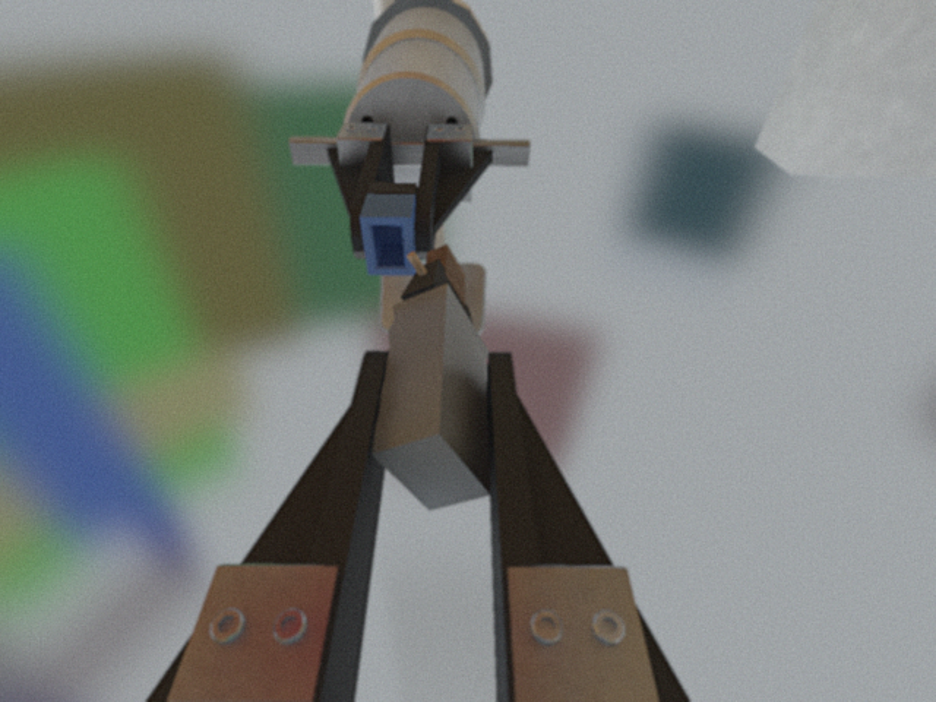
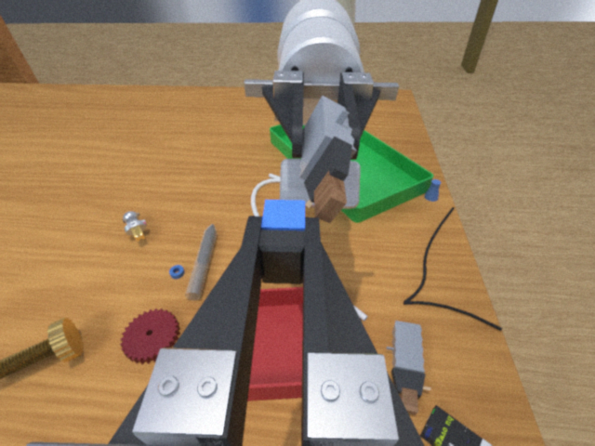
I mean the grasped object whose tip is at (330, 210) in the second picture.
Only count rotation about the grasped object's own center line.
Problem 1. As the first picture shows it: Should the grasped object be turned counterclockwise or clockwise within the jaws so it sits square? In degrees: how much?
Clockwise, 26 degrees
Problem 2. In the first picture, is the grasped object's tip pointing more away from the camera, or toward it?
Away
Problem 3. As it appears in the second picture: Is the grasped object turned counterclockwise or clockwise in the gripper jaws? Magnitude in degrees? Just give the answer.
Clockwise, 26 degrees
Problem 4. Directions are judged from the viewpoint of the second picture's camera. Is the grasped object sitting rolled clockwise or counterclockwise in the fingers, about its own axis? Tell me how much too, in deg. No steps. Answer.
Clockwise, 26 degrees
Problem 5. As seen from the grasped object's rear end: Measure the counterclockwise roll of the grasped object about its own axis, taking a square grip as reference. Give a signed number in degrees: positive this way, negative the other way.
+26
